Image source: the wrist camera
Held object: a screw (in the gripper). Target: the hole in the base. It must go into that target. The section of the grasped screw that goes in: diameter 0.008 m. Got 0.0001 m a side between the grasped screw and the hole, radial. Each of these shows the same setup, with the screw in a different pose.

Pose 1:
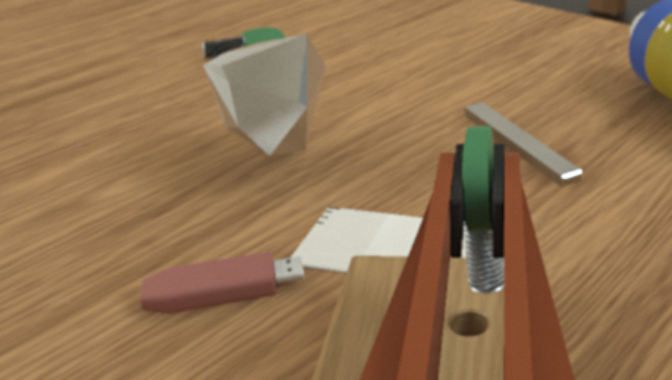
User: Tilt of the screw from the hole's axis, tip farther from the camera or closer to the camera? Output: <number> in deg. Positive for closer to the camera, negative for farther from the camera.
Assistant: 0

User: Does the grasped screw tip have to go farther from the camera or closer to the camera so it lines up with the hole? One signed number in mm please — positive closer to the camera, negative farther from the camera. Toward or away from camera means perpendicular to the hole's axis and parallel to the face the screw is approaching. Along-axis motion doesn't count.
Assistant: -0.4

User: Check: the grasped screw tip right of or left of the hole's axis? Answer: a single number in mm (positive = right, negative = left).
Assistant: 3.8
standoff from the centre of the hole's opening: 10.0 mm

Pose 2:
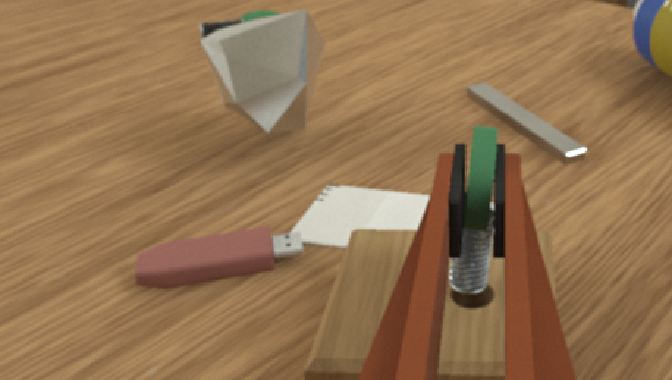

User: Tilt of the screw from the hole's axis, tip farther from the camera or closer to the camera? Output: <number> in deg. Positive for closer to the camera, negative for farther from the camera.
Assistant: 0

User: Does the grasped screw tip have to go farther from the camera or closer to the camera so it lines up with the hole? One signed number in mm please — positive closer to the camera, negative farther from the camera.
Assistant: 2.0

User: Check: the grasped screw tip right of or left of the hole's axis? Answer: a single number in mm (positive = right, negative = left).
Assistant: -1.0
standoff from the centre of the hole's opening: 1.4 mm

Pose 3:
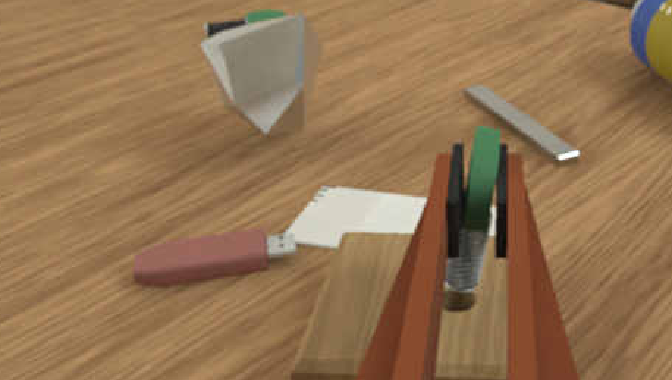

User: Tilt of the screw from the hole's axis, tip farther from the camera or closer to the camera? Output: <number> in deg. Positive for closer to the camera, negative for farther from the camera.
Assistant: -1

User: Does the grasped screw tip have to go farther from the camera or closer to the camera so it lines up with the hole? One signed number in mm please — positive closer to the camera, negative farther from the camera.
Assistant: -1.4

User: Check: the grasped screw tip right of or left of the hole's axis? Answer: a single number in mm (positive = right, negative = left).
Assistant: 0.7
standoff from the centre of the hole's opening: 5.2 mm

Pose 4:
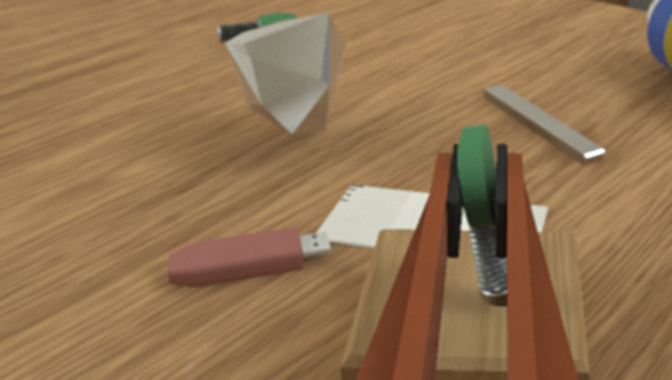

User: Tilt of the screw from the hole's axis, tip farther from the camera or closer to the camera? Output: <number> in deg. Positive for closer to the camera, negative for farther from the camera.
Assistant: 5

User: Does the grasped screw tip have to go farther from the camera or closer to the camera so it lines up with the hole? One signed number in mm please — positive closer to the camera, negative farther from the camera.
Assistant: -3.7

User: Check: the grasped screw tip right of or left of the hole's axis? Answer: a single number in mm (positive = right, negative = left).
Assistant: -0.6
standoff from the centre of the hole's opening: 4.3 mm

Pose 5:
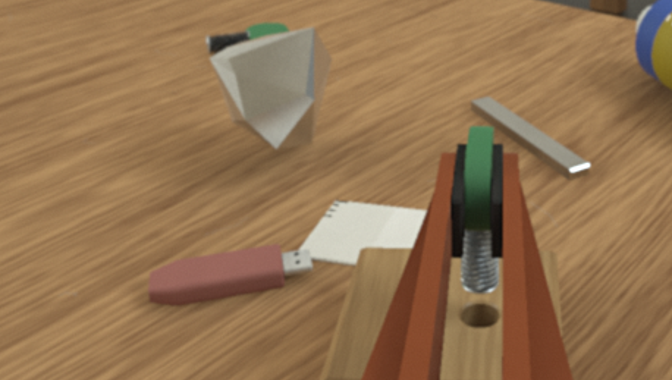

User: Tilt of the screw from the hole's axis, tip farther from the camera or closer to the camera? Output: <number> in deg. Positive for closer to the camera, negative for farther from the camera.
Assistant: 0

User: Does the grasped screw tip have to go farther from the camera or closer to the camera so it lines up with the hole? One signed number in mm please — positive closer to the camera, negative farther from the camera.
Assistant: 0.0

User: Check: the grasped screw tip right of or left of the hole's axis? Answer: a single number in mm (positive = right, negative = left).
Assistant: 0.0
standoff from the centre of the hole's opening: 7.5 mm

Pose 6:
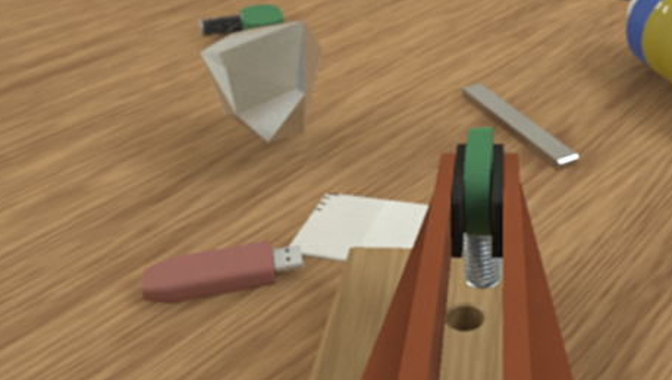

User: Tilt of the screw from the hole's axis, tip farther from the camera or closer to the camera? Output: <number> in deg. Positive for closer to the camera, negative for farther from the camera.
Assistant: -4

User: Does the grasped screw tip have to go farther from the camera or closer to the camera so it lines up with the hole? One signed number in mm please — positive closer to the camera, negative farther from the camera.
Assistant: -0.2

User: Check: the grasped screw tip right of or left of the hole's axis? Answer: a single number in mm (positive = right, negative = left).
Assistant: 3.9
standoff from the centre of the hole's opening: 10.4 mm

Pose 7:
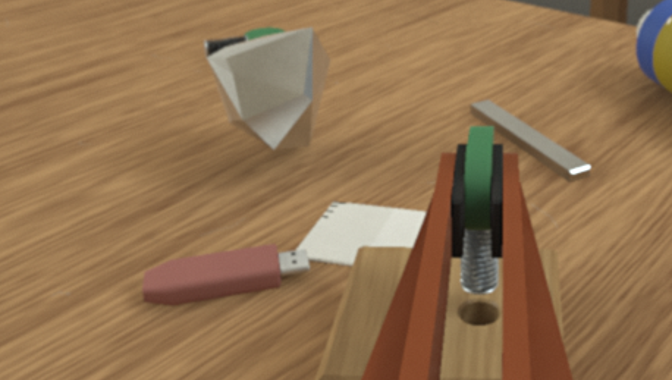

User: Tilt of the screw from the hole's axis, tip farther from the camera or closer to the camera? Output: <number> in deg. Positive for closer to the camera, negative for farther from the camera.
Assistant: 0

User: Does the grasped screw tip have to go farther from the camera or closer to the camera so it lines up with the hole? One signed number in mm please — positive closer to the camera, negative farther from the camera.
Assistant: 1.9

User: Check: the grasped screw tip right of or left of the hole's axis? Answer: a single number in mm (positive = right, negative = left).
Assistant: 0.0
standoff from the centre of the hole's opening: 5.2 mm

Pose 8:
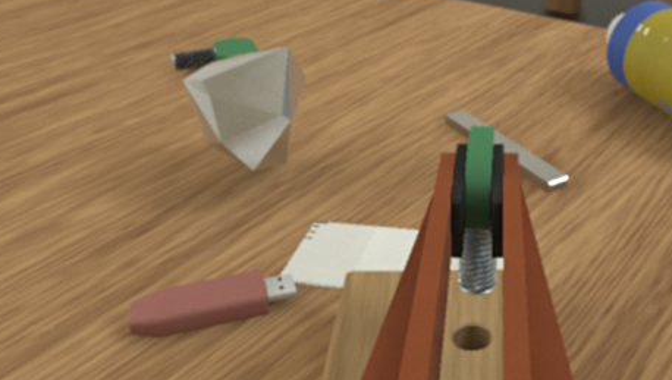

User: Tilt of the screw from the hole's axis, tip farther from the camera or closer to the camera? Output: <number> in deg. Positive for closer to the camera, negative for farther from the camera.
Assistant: 2

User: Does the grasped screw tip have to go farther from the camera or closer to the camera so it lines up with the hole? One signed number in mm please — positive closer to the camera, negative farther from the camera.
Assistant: 0.8

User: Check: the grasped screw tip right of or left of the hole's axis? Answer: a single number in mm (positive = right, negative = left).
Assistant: 1.2
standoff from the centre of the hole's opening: 12.1 mm
